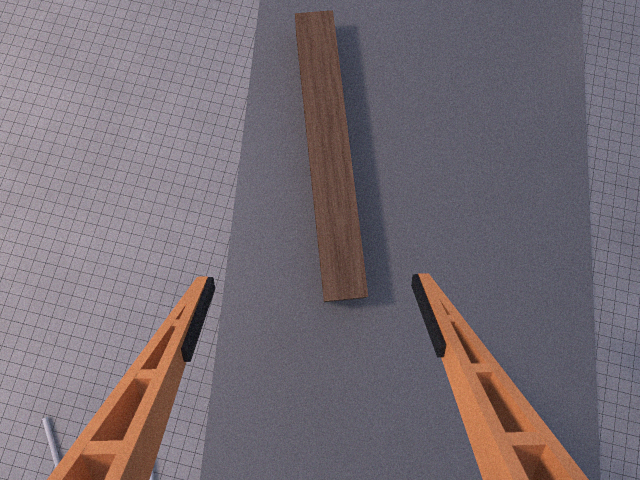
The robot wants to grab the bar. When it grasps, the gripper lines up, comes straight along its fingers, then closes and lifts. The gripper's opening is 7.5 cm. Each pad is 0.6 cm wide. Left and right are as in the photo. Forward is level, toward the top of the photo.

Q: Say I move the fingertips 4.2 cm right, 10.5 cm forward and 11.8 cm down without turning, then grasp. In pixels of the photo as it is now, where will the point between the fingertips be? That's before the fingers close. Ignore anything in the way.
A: [372, 147]

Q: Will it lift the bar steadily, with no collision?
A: No.

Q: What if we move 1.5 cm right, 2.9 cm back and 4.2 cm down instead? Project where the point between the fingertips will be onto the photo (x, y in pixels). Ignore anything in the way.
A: [344, 350]

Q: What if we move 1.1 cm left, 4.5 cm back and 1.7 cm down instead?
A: [284, 398]
